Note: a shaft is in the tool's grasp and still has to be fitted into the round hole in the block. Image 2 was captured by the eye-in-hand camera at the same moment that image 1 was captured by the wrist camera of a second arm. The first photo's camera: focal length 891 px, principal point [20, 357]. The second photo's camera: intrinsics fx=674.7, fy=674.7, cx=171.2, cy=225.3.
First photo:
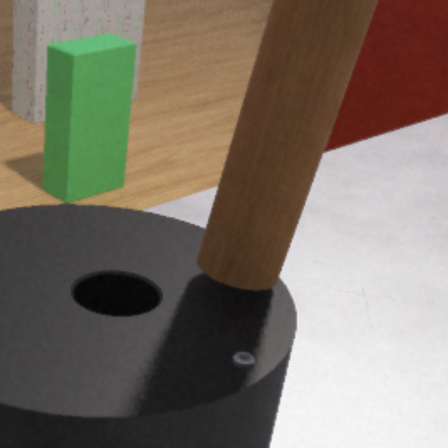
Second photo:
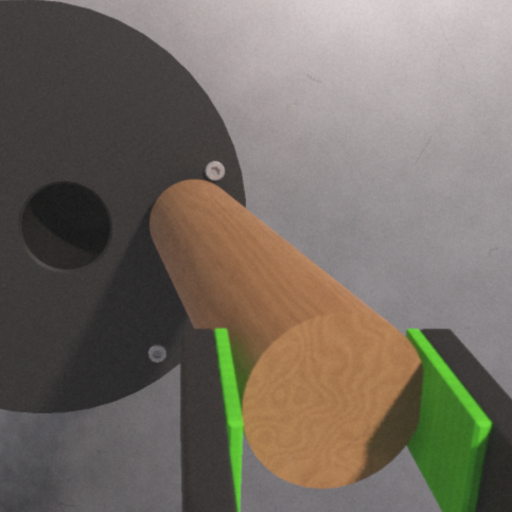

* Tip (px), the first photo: [236, 269]
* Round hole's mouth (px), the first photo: [116, 292]
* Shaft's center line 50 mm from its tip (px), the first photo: [288, 112]
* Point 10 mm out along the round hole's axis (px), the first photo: [118, 263]
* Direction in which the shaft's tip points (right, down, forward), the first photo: [-0.16, 0.83, 0.54]
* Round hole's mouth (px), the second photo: [65, 227]
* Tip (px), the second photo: [193, 222]
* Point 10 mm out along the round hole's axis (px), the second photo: [59, 236]
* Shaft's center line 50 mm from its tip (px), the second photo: [232, 272]
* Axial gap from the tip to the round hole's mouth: 5.0 mm
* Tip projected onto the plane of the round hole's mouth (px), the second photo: [192, 219]
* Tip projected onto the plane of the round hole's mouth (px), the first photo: [234, 283]
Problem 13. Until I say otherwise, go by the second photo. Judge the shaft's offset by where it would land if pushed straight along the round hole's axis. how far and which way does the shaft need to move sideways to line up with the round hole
38.3 mm left
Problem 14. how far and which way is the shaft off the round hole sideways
38.3 mm right
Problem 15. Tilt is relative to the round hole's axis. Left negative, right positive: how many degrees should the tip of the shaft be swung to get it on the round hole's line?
8°
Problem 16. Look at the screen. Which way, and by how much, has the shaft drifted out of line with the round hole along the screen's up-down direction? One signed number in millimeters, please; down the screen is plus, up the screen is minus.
-2.7 mm
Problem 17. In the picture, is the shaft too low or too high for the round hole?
It's too high in the picture.
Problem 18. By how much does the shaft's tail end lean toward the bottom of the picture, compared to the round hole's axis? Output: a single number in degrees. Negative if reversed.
0
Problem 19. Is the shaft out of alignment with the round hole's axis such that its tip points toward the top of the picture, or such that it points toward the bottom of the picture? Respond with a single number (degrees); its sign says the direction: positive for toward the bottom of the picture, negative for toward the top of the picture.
0
